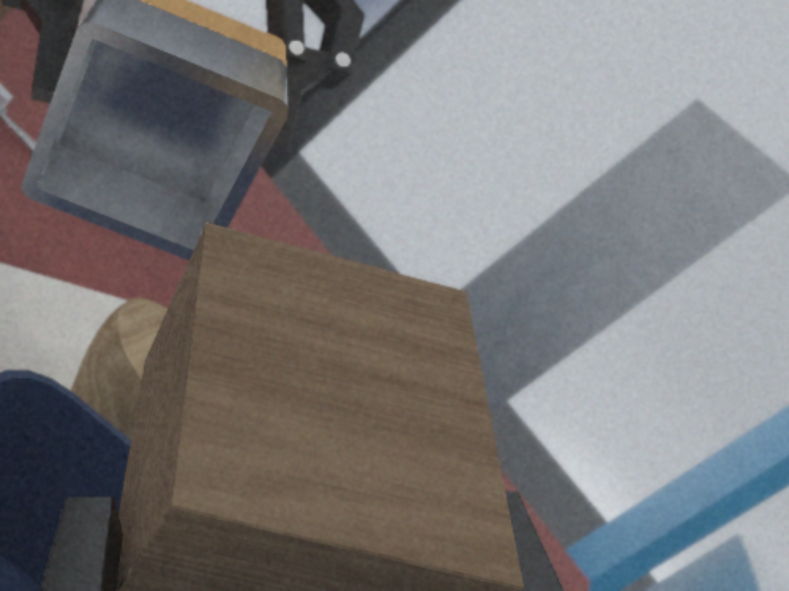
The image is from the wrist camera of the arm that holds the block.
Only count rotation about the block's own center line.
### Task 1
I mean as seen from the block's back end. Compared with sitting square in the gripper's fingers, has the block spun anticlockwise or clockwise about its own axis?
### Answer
Clockwise
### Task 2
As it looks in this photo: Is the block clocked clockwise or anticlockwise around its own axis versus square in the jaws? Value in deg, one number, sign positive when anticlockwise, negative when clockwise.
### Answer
-21
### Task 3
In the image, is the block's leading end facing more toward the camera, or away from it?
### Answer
Away
